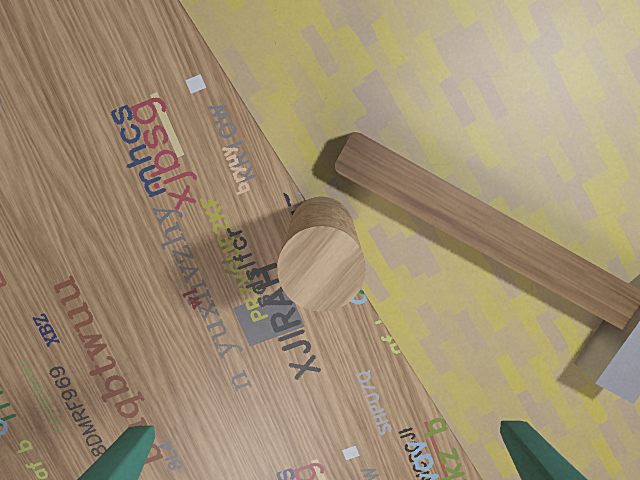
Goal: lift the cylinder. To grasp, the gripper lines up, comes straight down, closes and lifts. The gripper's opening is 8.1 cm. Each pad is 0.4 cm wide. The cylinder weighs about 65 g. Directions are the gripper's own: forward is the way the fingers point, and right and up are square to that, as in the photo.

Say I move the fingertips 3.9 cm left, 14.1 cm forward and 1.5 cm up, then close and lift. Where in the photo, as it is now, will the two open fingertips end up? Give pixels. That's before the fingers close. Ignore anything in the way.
[161, 242] and [327, 239]

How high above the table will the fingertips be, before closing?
6.4 cm

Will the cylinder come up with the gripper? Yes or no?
No
